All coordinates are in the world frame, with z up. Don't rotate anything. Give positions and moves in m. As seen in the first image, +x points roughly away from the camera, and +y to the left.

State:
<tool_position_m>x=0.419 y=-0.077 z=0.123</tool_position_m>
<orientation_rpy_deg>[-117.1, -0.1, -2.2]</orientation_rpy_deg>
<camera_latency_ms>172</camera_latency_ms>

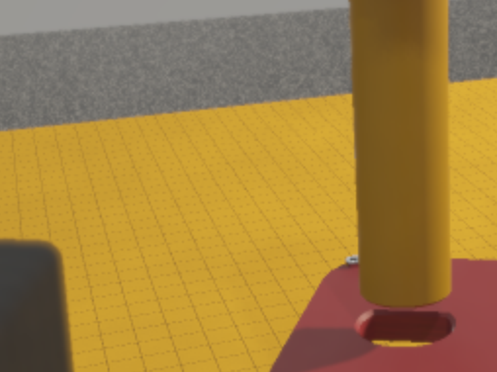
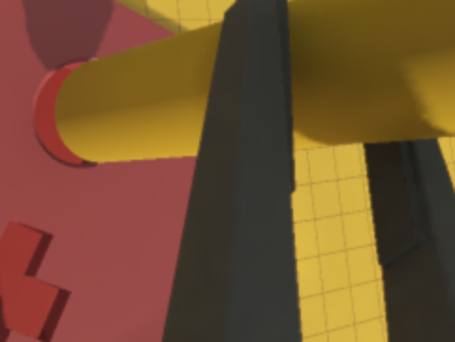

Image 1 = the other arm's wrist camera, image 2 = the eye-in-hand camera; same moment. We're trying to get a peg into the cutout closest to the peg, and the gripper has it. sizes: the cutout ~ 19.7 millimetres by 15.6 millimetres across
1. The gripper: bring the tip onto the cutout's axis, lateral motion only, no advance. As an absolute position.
x=0.418 y=-0.077 z=0.123
